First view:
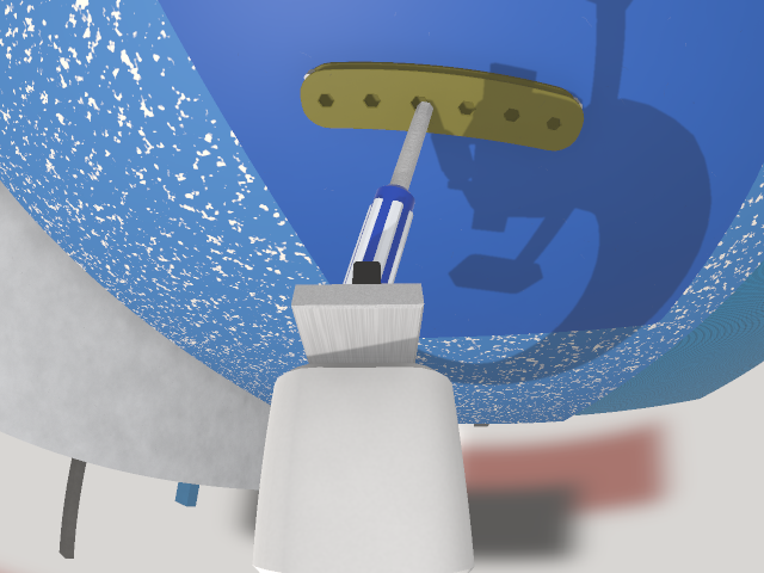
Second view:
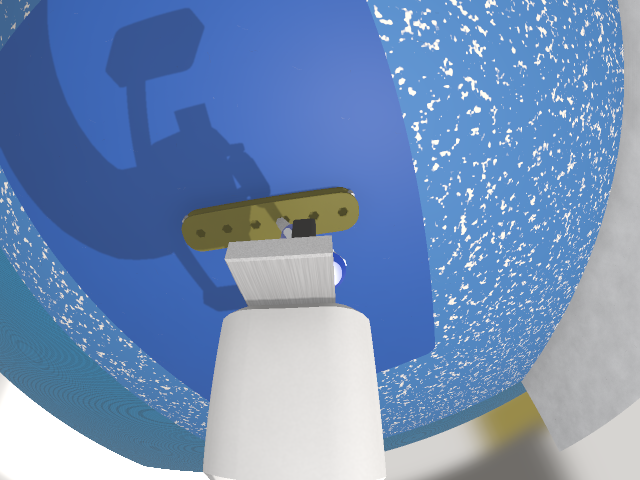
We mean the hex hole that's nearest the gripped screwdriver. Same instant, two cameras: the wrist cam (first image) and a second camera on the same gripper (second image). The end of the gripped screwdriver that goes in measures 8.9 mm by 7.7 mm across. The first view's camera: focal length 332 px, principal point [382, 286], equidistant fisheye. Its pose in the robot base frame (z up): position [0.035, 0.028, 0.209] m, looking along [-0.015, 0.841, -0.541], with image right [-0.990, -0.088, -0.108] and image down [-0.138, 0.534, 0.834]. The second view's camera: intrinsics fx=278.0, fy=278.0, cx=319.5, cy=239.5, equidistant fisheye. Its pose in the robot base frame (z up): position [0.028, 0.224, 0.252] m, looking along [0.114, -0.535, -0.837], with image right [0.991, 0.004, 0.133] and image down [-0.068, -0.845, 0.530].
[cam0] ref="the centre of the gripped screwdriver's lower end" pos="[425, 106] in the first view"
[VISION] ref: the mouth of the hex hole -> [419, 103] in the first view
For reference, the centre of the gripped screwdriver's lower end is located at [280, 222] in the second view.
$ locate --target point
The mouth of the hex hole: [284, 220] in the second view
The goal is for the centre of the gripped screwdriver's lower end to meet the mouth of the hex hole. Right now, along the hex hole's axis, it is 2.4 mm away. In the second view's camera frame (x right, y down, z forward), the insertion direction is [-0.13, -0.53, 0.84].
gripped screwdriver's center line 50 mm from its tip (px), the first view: [402, 176]
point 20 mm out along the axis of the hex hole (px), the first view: [418, 120]
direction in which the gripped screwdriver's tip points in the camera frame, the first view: [0.28, -0.93, 0.24]
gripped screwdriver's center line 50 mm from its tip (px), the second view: [290, 233]
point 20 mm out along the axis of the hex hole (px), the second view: [284, 232]
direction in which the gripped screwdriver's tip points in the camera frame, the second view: [-0.28, -0.22, 0.93]
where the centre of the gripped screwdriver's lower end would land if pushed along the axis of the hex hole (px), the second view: [280, 220]
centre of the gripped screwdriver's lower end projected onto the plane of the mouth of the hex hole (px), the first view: [425, 104]

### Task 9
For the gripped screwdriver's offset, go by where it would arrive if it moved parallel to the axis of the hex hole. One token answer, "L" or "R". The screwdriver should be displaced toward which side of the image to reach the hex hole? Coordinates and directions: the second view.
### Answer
R

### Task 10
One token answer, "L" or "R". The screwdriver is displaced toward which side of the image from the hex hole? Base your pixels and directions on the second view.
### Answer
L

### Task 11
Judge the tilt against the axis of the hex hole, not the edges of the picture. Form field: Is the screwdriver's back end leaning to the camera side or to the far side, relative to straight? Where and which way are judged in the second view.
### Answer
The back end leans 19° to the camera side.

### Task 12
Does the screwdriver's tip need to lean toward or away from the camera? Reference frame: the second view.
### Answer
It needs to lean toward the camera.
